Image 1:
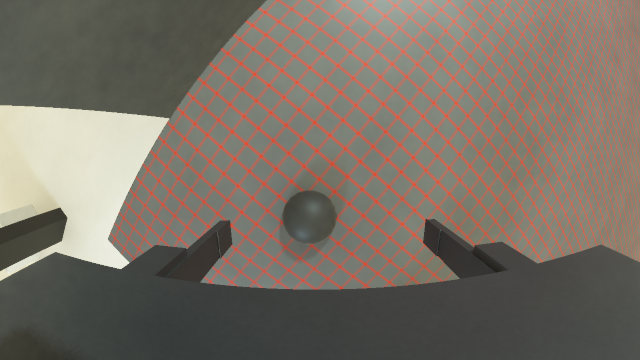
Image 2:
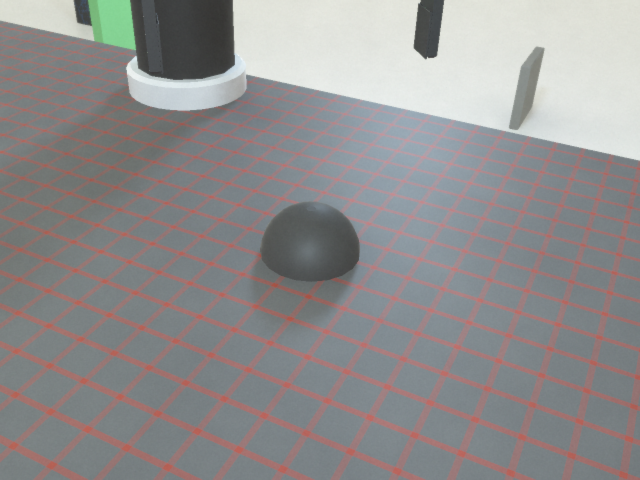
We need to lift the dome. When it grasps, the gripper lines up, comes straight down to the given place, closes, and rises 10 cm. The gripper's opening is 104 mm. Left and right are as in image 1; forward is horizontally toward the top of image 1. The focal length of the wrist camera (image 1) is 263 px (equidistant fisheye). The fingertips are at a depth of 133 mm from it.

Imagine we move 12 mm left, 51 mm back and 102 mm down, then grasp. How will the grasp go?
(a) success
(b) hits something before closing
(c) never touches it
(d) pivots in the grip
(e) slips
e
